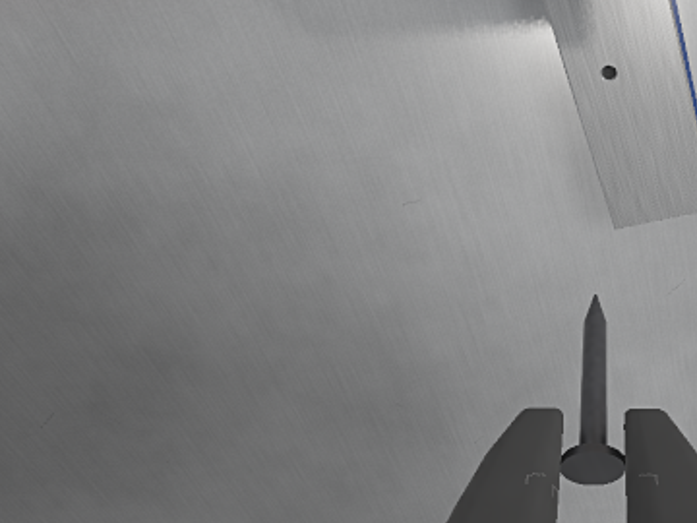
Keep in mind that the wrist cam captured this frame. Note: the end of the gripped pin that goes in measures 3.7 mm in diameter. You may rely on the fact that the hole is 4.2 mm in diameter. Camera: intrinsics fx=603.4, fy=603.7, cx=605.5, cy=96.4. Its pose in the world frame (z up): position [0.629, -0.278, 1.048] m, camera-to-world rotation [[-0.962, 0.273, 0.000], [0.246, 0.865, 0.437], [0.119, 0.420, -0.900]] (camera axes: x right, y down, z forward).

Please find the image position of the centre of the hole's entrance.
(608, 73)
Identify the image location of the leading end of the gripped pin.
(595, 295)
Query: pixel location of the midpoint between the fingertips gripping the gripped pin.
(593, 420)
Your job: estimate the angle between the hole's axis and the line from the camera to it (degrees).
25 degrees
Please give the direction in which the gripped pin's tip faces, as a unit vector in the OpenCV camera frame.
[0.00, -0.53, 0.85]
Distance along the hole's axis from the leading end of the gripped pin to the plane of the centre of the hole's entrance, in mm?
82.2 mm
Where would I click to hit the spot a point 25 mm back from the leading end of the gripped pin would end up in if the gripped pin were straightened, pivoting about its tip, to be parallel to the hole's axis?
(592, 446)
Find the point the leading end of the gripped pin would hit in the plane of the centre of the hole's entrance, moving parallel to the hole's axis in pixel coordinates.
(600, 77)
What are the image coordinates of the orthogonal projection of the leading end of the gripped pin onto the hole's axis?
(610, 288)
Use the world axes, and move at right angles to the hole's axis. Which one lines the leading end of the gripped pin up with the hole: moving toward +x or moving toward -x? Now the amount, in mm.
-x, 2.6 mm
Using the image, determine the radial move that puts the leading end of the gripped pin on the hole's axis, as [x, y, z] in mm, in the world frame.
[-2.6, -0.7, 0.3]
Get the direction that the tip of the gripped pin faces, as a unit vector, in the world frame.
[-0.14, -0.09, -0.99]
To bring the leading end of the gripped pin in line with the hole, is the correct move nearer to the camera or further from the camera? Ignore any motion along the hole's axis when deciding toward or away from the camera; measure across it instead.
Nearer
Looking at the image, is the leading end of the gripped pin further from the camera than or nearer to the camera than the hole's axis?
Further
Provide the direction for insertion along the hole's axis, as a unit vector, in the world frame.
[-0.12, 0.00, -0.99]
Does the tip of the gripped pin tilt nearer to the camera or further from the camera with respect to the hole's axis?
Nearer
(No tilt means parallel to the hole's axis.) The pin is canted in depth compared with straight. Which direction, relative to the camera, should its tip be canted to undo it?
Away from the camera
